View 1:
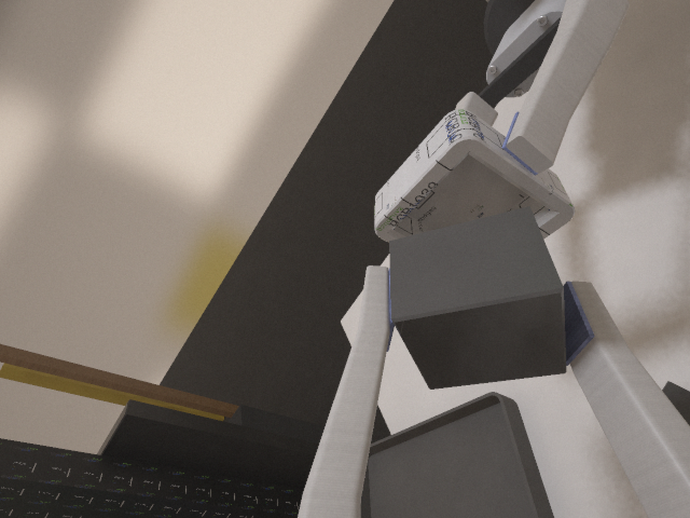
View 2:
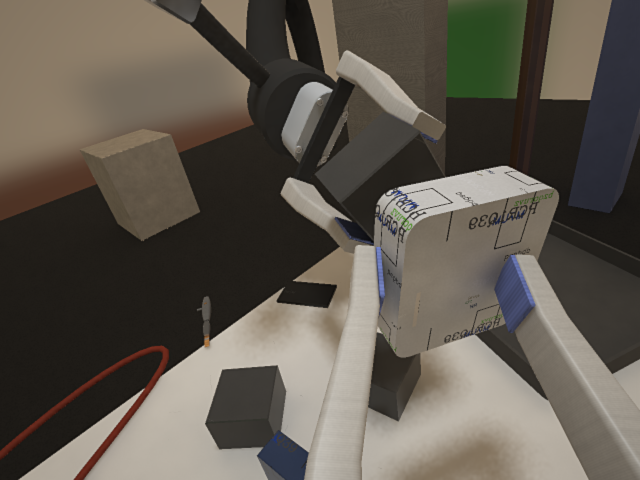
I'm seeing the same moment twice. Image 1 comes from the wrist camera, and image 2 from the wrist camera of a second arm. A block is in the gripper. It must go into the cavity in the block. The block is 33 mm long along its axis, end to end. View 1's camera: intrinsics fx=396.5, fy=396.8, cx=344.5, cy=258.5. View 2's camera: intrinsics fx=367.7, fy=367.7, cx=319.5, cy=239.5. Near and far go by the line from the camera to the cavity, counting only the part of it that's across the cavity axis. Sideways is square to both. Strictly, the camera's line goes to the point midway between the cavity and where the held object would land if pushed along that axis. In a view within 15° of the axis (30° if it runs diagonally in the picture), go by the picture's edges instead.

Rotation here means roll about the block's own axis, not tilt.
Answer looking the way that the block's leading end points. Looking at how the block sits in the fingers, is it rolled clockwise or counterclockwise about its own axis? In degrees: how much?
25° counterclockwise
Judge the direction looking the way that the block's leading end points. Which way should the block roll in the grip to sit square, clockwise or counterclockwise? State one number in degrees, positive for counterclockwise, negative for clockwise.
-25
